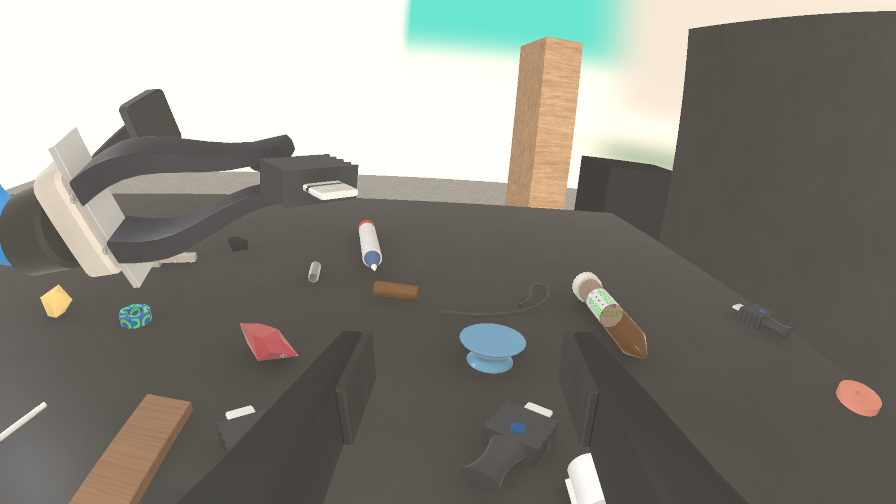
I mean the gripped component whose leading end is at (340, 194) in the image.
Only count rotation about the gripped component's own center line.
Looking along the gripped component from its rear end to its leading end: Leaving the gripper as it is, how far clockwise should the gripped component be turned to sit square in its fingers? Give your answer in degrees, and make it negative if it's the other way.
24.5
